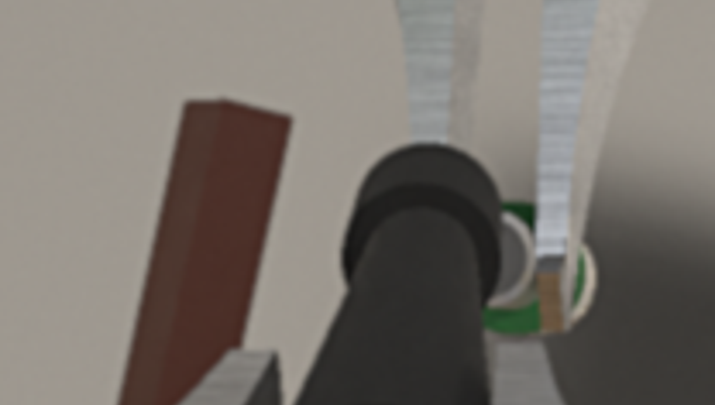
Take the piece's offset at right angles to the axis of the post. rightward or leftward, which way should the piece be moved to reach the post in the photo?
rightward
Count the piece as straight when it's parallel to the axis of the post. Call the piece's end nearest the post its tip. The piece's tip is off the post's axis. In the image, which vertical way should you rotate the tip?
Down
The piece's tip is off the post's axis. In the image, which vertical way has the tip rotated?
Up
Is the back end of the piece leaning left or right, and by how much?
Right, 4°
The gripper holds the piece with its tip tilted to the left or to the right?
The tip is tilted to the left.
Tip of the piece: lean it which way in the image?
Right
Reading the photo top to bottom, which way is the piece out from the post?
Toward the top
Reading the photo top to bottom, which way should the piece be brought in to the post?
Toward the bottom
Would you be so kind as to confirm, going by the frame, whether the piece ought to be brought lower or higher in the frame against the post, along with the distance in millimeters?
Lower, 4.6 mm
